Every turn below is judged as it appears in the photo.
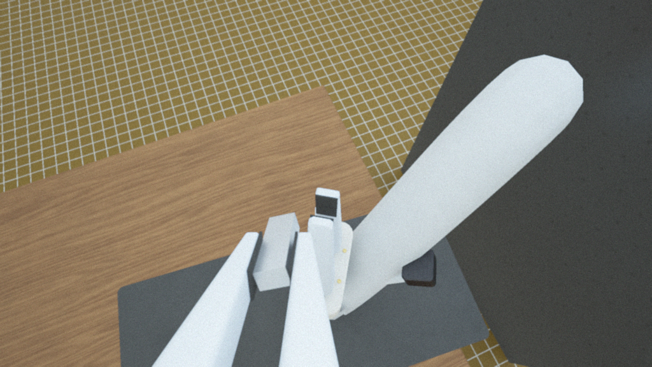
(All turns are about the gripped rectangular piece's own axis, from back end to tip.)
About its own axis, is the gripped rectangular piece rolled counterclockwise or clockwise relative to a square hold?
counterclockwise
